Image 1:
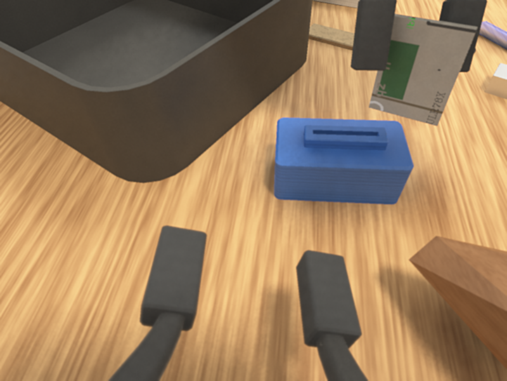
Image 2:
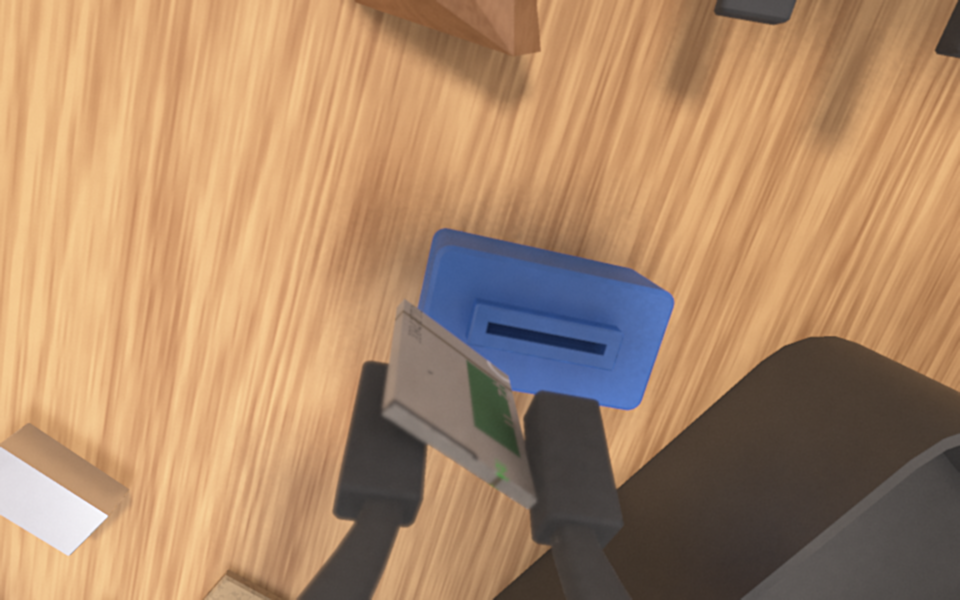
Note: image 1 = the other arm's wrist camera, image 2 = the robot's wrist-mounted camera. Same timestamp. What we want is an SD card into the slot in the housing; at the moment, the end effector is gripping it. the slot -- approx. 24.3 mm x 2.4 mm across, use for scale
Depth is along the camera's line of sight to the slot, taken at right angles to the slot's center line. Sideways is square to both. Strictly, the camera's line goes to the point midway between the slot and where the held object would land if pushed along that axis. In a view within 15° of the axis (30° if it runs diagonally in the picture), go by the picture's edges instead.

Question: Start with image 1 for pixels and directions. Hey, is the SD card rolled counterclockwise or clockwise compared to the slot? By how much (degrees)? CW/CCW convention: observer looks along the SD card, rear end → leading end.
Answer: Clockwise, 28°
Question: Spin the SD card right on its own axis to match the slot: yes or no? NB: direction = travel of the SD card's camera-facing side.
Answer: Yes
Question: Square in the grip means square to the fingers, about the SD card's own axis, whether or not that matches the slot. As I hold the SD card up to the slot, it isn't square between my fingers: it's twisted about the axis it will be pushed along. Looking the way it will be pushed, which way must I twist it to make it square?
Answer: Counterclockwise
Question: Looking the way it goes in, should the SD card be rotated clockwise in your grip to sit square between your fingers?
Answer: No
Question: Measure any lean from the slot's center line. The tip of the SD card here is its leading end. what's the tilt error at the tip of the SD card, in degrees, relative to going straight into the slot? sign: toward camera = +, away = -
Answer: +6°
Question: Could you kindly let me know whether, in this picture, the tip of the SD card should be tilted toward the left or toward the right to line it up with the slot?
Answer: The tip should be tilted toward the left.
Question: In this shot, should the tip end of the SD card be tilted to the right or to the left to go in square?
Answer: It should be tilted to the left.
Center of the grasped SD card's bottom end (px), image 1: (402, 115)
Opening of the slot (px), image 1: (345, 132)
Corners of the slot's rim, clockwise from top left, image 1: (312, 129), (378, 131), (379, 136), (312, 134)
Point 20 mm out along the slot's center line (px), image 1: (356, 86)
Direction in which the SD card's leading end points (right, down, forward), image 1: [0.02, 0.72, 0.69]
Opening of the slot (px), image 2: (547, 339)
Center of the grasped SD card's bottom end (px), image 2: (454, 342)
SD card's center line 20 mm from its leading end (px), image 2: (459, 406)
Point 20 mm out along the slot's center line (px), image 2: (574, 382)
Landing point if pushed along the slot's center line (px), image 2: (451, 327)
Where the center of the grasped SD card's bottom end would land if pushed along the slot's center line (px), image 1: (396, 132)
